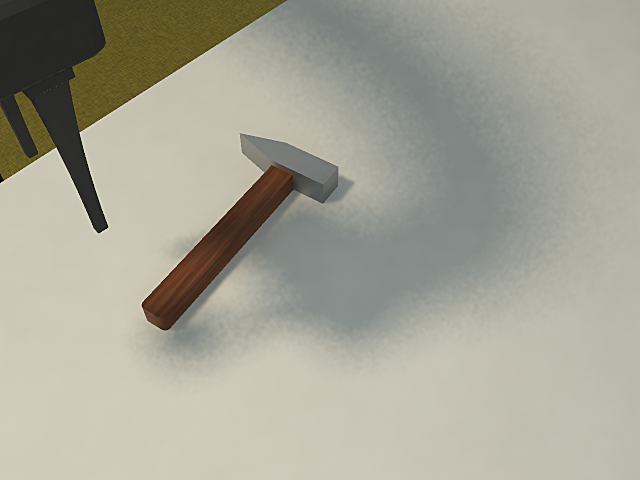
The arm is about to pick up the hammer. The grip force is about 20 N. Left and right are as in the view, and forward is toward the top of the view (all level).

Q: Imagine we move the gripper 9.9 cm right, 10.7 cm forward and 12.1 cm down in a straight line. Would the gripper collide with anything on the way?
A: Yes.
